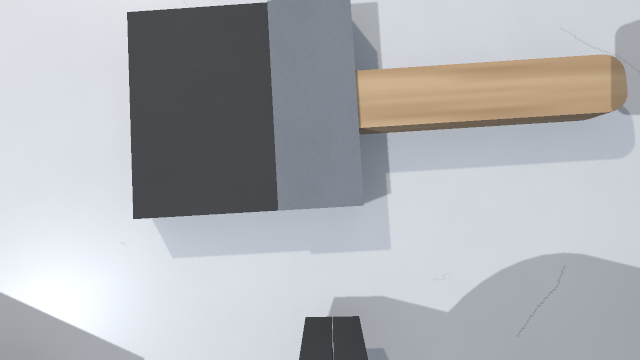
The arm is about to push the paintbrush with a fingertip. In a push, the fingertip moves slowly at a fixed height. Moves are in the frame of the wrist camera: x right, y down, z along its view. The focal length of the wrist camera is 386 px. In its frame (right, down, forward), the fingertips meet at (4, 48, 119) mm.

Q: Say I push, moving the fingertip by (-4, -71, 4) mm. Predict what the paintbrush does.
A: It slides along with almost no turn.
